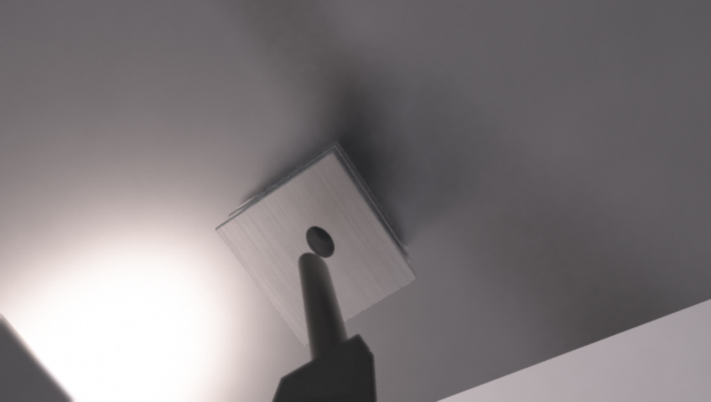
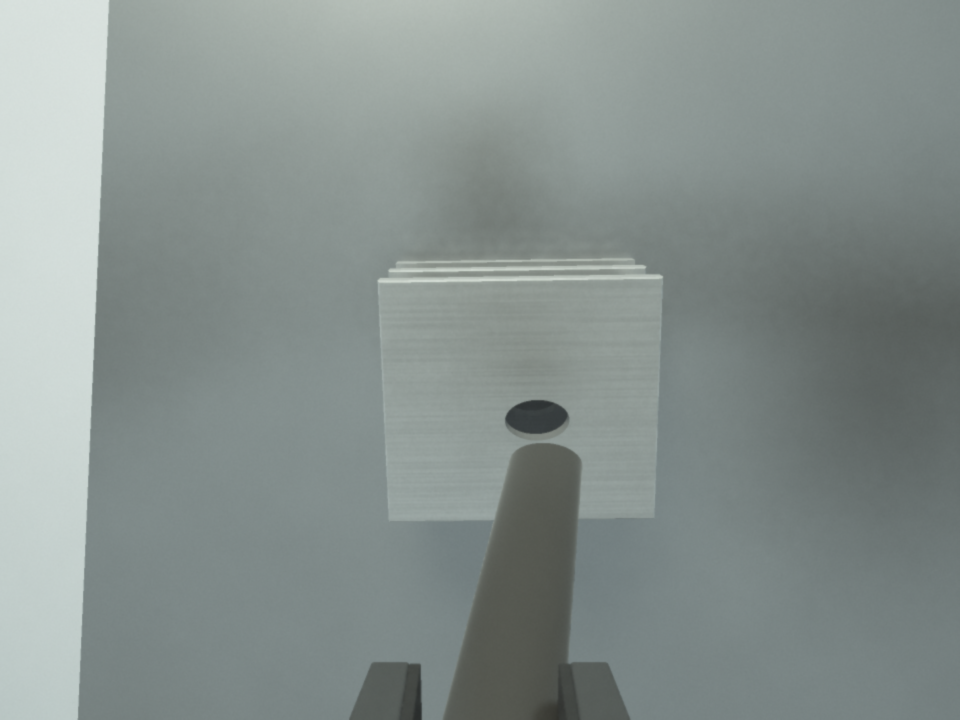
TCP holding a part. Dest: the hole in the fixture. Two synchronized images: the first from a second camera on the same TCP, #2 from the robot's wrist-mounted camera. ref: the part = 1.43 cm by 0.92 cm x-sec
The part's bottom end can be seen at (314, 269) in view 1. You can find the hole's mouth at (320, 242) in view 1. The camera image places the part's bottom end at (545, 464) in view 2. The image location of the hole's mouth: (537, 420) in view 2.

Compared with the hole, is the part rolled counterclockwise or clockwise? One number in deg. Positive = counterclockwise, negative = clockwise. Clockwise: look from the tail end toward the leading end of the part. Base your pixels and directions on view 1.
-1
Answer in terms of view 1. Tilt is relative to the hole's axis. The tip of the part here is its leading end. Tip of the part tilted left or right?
Left
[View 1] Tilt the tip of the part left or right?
Right
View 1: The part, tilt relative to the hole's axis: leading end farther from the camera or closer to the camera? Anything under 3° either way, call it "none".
none
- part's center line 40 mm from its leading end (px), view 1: (327, 333)
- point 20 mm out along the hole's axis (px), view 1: (316, 259)
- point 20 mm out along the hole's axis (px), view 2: (542, 448)
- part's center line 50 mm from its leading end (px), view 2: (518, 626)
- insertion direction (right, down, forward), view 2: [0.00, -0.24, 0.97]
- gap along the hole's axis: 29.4 mm
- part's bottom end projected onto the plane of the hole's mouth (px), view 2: (537, 420)
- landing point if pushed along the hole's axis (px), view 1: (320, 242)
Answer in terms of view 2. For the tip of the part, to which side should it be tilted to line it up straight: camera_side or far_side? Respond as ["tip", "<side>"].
["tip", "far_side"]
